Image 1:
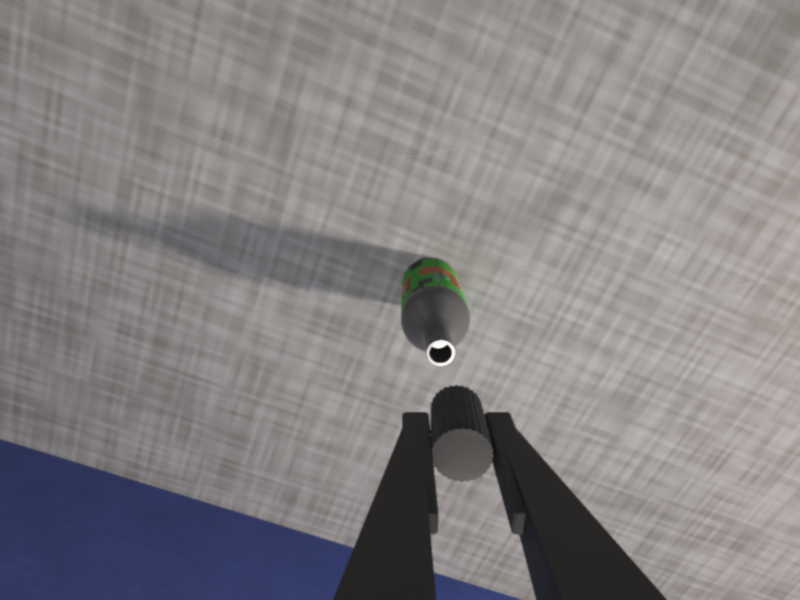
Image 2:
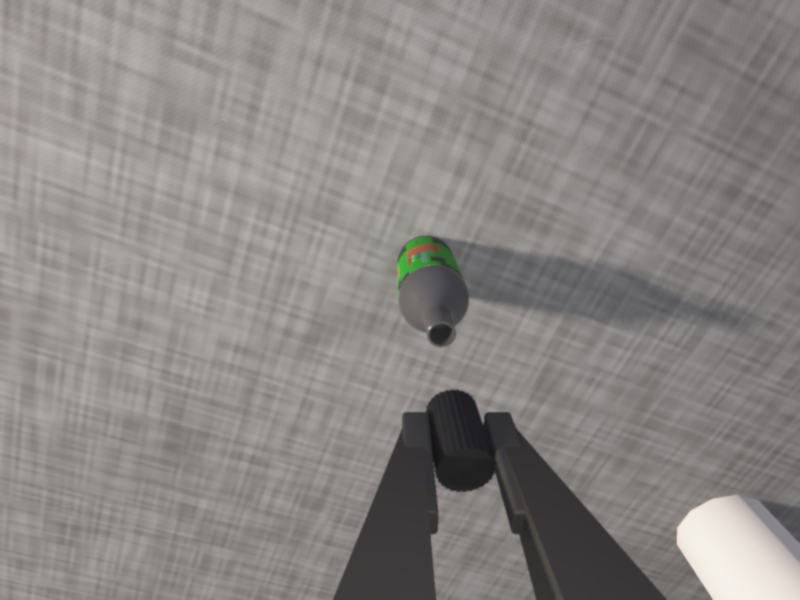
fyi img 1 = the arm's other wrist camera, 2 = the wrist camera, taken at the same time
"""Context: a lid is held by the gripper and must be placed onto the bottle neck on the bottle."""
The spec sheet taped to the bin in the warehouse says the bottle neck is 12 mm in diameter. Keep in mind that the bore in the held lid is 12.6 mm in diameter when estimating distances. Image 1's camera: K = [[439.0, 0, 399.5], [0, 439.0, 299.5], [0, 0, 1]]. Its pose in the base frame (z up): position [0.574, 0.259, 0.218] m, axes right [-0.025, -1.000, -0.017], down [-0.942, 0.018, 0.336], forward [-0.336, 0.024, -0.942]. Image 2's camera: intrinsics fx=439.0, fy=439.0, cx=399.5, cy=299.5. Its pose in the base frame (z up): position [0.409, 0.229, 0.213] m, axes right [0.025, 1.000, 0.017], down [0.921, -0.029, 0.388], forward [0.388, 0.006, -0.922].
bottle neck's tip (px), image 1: [440, 353]
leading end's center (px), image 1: [456, 408]
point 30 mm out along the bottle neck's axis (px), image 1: [446, 391]
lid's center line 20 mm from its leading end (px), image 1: [460, 446]
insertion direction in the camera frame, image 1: [0.02, -0.34, 0.94]
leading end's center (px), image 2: [451, 409]
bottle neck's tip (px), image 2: [441, 334]
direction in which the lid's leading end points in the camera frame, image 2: [-0.06, -0.45, 0.89]
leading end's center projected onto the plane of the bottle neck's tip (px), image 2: [437, 341]
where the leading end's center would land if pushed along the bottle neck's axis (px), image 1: [444, 346]

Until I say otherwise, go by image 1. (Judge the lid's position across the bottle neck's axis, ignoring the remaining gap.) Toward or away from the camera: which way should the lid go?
Away from the camera

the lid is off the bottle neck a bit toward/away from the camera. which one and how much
toward, 2.9 mm

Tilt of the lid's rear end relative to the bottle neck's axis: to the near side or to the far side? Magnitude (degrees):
near side, 4 degrees

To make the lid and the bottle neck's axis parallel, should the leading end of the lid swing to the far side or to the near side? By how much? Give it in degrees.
near side, 4 degrees

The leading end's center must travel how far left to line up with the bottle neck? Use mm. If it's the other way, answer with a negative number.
2.1
